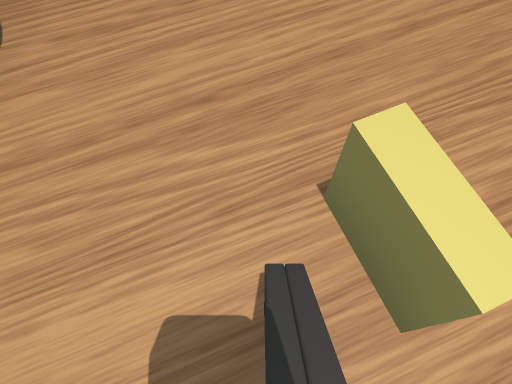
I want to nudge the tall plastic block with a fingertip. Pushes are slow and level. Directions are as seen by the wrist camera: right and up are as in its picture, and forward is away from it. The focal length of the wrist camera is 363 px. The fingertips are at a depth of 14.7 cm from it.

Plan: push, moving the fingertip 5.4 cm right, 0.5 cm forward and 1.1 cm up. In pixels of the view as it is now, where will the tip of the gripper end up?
[412, 258]

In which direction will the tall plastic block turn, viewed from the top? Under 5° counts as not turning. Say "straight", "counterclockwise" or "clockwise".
counterclockwise

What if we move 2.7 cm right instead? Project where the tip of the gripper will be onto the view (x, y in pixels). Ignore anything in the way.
[349, 288]
